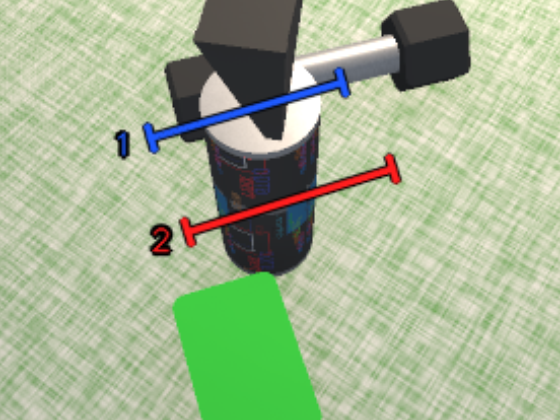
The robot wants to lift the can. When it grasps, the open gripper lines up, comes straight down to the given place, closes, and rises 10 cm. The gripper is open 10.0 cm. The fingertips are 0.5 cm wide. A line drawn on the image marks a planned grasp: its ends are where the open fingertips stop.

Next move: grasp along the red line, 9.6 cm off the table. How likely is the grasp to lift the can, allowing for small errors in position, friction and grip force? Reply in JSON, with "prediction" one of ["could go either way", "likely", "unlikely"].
{"prediction": "unlikely"}
